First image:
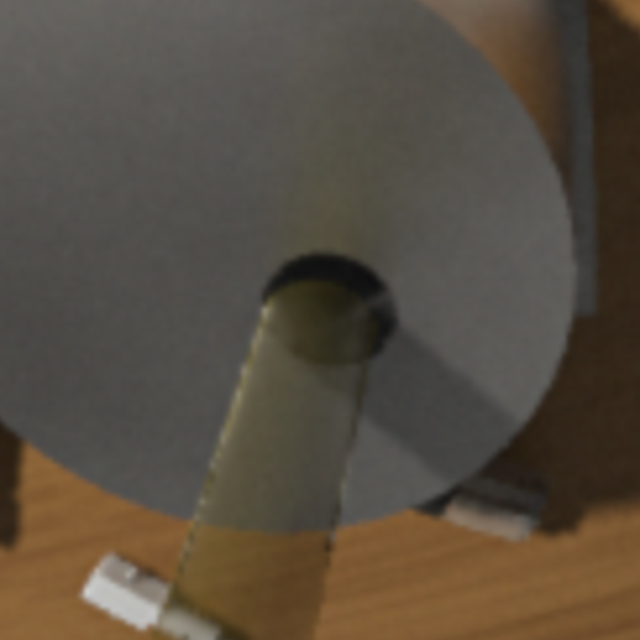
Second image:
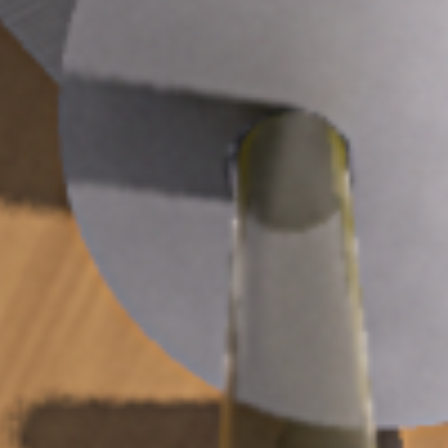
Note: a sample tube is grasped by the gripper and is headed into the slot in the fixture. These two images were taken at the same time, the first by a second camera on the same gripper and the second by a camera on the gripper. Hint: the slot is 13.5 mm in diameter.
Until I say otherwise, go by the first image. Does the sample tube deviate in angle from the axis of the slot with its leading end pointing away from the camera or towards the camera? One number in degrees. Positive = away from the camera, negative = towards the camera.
0
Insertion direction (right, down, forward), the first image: [0.30, -0.40, 0.87]
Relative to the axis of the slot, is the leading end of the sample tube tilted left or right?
Left
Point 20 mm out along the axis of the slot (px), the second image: (299, 253)
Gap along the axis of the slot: 0.4 mm
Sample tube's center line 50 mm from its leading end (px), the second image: (296, 408)
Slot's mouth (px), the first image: (329, 311)
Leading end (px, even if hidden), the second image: (292, 161)
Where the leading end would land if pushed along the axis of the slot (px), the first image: (320, 319)
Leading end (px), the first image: (319, 321)
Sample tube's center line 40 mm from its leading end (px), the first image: (241, 611)
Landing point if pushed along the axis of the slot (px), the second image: (291, 159)
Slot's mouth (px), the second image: (289, 173)
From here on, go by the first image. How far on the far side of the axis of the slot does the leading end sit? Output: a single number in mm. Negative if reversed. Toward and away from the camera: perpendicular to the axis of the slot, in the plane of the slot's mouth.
1.4
